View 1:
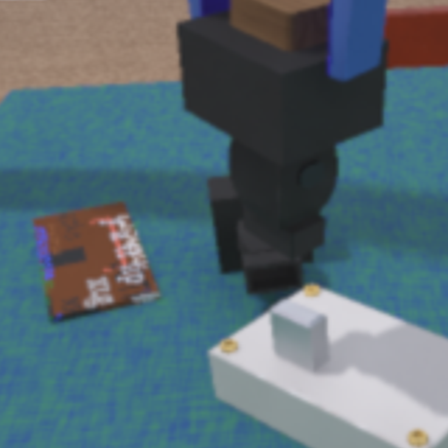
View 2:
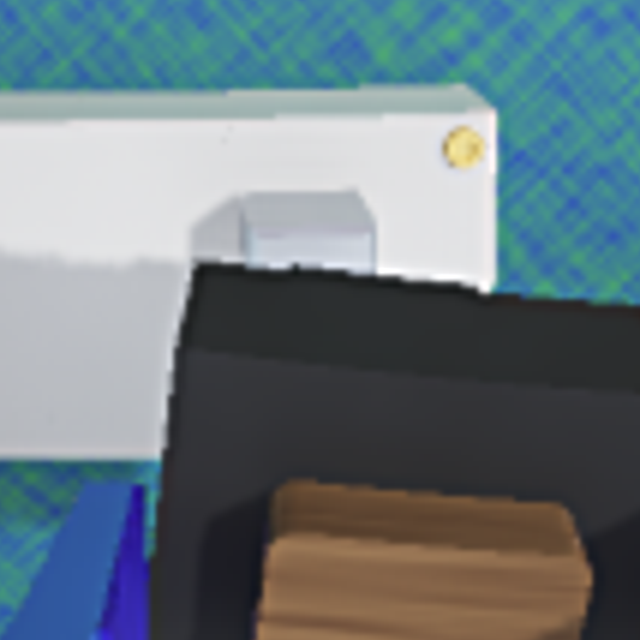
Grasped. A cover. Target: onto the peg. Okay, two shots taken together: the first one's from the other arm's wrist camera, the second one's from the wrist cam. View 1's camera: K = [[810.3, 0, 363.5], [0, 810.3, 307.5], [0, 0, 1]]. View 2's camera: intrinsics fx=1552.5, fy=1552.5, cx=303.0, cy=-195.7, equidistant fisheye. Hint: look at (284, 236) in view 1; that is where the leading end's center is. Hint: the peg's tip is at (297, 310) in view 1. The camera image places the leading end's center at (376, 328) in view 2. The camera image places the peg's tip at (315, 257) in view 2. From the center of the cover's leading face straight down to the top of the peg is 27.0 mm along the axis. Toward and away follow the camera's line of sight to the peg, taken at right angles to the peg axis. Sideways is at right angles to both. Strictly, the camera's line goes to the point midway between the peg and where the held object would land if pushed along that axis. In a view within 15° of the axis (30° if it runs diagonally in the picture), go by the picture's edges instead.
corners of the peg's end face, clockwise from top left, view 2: (258, 238), (370, 234), (370, 274), (259, 279)

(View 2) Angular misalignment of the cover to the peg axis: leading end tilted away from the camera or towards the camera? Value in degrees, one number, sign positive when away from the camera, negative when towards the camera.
+4
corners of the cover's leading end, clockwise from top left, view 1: (242, 228), (277, 213), (326, 244), (291, 261)
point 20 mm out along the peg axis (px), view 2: (334, 302)
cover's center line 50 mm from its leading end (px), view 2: (399, 491)

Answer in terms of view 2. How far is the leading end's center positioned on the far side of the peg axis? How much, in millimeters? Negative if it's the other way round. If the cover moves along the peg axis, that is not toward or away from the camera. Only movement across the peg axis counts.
+3.0

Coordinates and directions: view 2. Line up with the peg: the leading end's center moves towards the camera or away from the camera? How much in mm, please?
towards, 3.0 mm

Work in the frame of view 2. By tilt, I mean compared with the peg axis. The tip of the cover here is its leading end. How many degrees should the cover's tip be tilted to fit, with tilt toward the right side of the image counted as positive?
-6°

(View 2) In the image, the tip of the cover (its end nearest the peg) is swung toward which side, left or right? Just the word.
right
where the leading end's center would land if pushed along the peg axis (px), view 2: (345, 264)

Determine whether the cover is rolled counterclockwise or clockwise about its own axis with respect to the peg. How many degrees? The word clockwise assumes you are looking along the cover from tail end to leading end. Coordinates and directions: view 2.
clockwise, 7°

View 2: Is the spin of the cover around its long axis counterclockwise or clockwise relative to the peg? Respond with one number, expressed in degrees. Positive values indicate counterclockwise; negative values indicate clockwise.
-7
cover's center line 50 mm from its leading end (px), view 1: (282, 94)
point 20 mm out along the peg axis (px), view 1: (293, 260)

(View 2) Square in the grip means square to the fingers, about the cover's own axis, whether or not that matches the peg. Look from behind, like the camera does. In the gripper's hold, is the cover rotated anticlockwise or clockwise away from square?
It's rotated clockwise by 7 degrees.

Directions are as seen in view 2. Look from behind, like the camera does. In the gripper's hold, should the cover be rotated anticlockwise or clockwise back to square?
It should be rotated anticlockwise by 7 degrees.
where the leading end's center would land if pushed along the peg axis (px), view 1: (290, 304)

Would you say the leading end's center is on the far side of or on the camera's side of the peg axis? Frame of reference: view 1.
far side

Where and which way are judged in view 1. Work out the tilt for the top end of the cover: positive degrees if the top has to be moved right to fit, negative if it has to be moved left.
-4°

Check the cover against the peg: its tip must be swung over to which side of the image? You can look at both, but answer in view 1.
Right
